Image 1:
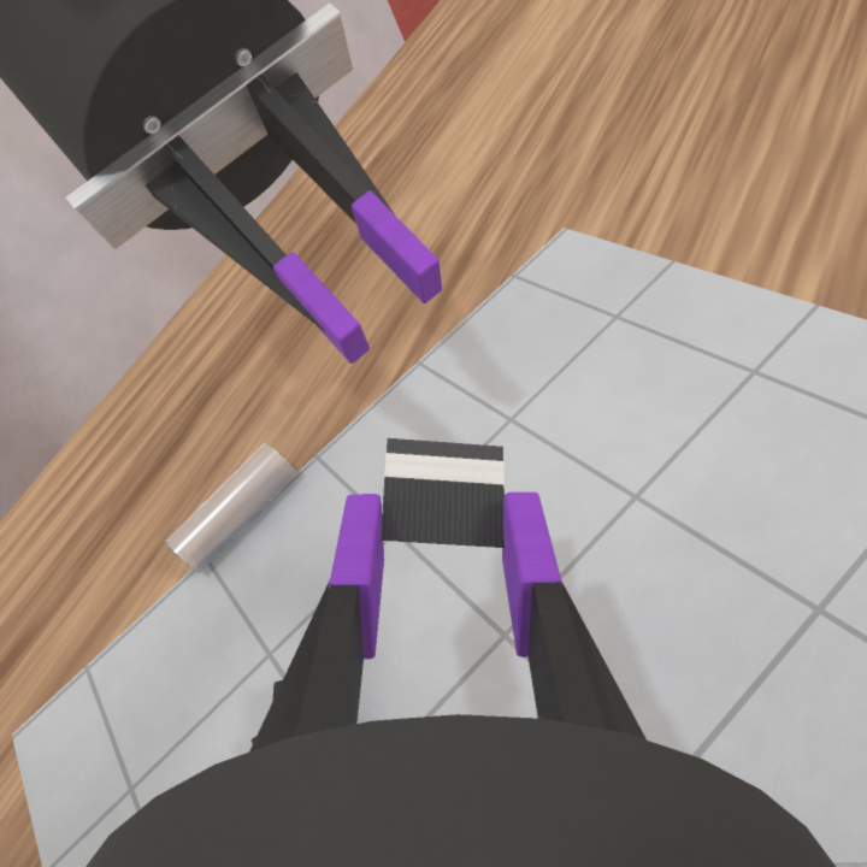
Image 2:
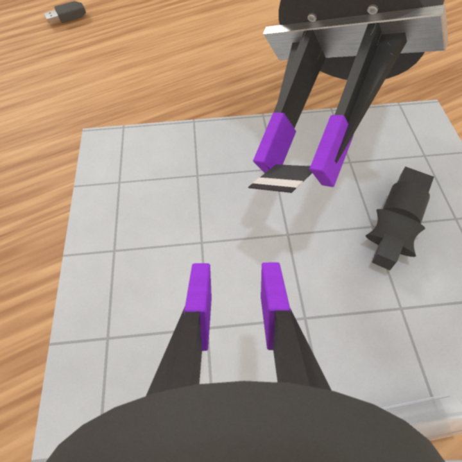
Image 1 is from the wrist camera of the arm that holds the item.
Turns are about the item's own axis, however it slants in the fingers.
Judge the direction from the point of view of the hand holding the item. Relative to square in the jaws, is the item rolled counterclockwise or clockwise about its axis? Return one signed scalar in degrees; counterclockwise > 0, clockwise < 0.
-6
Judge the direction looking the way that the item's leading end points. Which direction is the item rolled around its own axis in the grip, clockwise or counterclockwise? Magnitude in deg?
clockwise, 6 degrees
